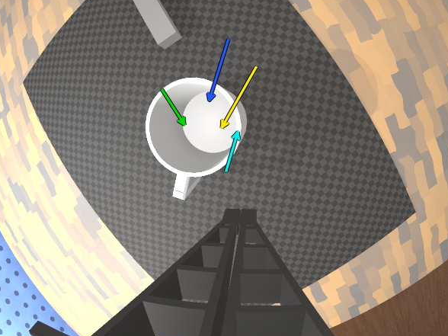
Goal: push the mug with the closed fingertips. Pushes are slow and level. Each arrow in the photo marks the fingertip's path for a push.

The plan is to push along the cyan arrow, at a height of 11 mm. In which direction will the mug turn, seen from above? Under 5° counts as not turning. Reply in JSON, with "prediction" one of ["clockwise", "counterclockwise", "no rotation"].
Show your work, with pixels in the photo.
The push goes from [226, 170] to [237, 132].
In the photo, it goes mostly up.
The center of mass is at [203, 129]. Projected to the push's height, it's at [209, 127].
The push's line passes right of the center of mass.
Pushing up, right of the center of mass, turns it counterclockwise.
Answer: {"prediction": "counterclockwise"}
